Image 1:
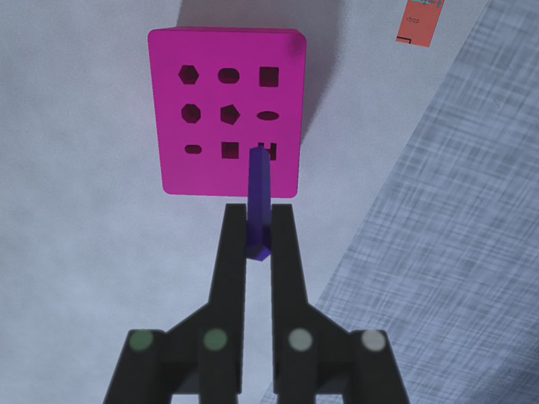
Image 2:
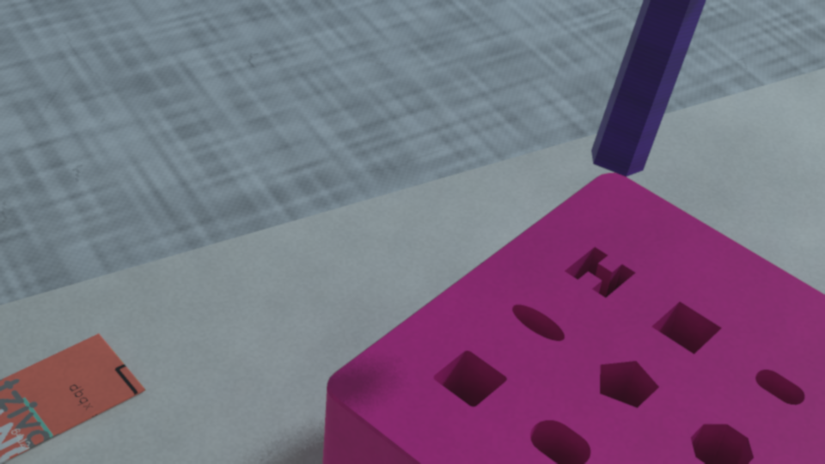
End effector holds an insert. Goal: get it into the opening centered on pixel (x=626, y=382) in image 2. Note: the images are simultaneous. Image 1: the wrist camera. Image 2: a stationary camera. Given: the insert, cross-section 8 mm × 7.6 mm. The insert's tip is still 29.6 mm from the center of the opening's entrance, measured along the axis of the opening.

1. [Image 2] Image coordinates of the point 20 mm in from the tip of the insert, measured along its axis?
(661, 33)
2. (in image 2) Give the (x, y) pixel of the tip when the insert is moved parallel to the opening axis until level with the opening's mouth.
(580, 306)
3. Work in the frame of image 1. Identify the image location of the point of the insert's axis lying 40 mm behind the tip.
(257, 232)
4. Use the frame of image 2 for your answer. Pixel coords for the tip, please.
(615, 163)
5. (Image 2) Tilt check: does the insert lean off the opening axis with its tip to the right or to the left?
left
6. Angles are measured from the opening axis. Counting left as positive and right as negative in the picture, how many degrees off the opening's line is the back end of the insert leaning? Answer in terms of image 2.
-5°
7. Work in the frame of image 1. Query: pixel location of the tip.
(258, 154)
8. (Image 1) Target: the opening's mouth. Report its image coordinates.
(229, 114)
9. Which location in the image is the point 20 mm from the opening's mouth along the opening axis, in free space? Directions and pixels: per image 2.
(653, 288)
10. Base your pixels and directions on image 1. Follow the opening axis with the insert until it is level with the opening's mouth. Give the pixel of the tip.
(261, 132)
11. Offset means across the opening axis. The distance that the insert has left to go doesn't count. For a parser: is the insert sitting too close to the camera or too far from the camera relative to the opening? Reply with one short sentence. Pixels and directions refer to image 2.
It is too far from the camera.
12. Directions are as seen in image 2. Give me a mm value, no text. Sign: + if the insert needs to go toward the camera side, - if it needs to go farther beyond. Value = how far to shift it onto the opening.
13
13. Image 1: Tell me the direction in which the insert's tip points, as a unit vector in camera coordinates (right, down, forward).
[-0.01, -0.69, 0.72]
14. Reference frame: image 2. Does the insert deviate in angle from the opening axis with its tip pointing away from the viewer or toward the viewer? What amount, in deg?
toward, 17°
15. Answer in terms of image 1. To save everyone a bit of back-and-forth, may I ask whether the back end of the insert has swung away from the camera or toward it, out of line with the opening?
Away
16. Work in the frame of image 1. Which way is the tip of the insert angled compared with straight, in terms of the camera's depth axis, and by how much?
Toward the camera, 16°
